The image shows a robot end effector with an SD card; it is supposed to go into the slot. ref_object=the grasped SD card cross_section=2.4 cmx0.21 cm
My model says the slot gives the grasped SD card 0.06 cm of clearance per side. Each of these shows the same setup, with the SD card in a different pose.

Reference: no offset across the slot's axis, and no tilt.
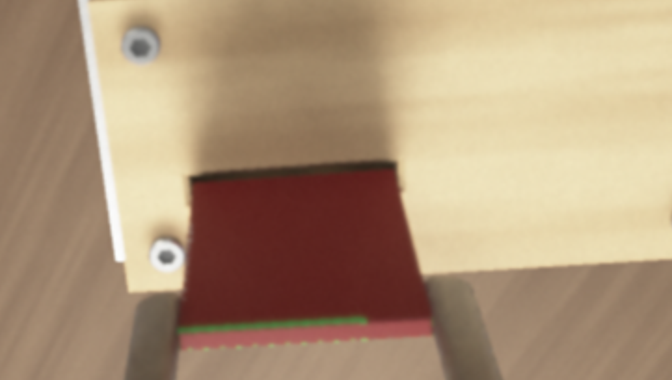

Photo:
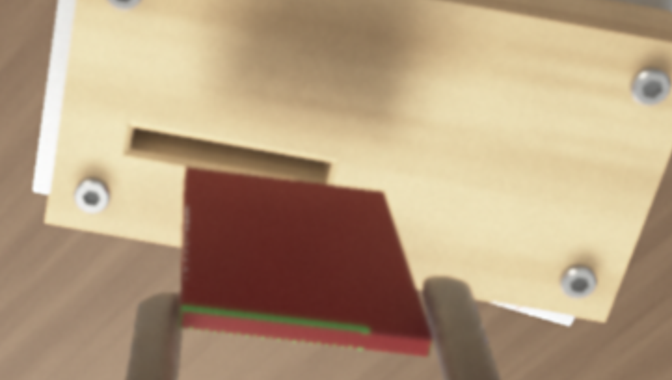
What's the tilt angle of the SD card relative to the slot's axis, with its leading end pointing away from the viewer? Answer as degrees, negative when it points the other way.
1

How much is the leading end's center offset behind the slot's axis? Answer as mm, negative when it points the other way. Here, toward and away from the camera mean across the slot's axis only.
1.2

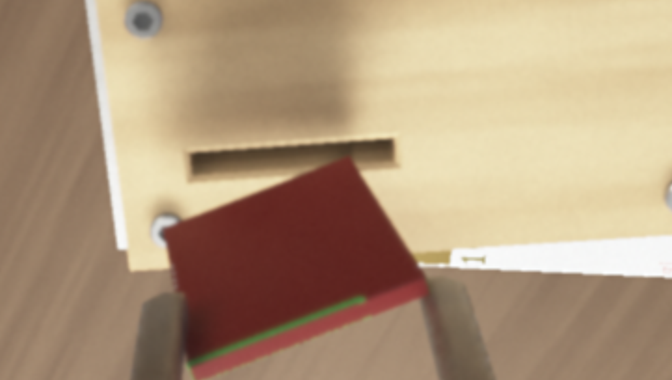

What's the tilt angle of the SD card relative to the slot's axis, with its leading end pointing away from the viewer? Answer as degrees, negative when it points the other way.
0

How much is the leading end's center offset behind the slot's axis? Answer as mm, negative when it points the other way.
3.4
